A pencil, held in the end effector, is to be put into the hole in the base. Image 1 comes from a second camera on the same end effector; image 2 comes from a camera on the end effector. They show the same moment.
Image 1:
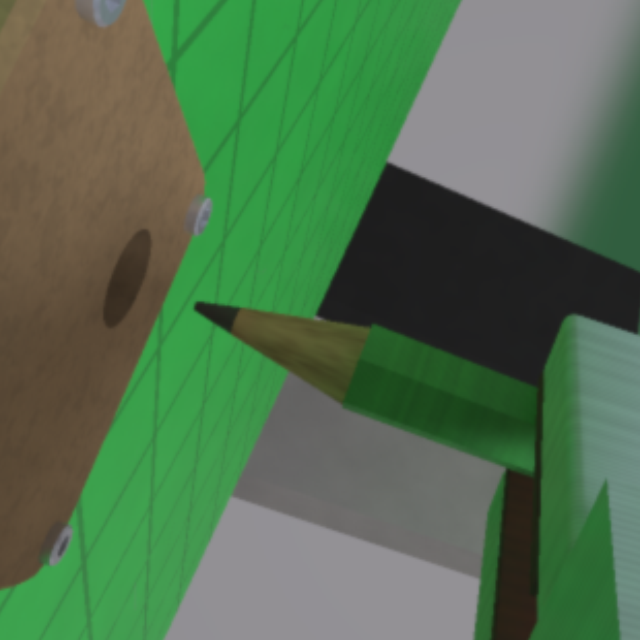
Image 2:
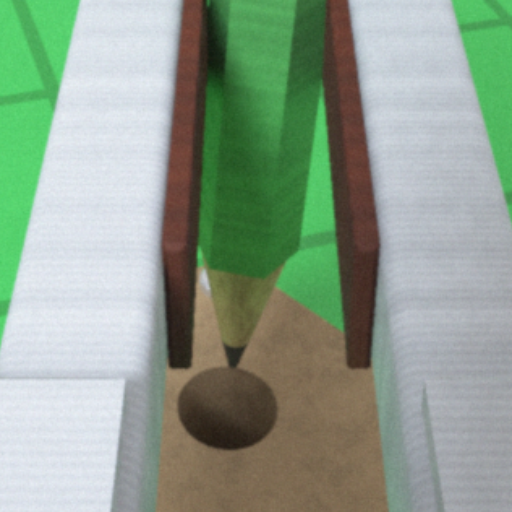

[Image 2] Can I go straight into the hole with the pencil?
Yes. It's lined up and straight, so guide it straight in.
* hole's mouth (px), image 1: [128, 278]
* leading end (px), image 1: [195, 305]
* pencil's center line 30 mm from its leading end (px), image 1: [455, 403]
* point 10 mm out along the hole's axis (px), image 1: [221, 314]
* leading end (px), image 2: [232, 364]
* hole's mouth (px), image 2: [227, 406]
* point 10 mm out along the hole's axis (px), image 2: [233, 345]
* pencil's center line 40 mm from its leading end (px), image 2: [263, 62]
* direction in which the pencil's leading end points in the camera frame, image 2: [-0.08, 0.84, 0.54]
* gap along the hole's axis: 7 mm
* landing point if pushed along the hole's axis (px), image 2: [228, 407]
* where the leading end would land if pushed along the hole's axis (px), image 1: [127, 279]
